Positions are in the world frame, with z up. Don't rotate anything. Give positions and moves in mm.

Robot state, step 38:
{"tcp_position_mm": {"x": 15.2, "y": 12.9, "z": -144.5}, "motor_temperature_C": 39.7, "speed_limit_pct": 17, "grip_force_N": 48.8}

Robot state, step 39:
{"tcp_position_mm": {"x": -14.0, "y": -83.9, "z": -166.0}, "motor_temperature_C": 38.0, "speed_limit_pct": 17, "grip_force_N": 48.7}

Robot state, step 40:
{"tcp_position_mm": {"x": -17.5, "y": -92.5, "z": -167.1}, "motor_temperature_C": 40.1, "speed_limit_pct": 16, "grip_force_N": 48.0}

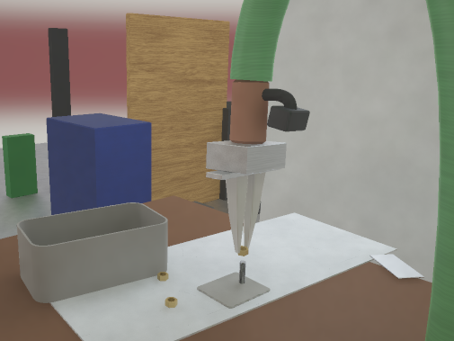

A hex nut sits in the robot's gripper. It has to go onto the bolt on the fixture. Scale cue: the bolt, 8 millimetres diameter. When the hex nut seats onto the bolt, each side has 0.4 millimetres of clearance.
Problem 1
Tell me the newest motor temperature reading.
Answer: 40.1 C
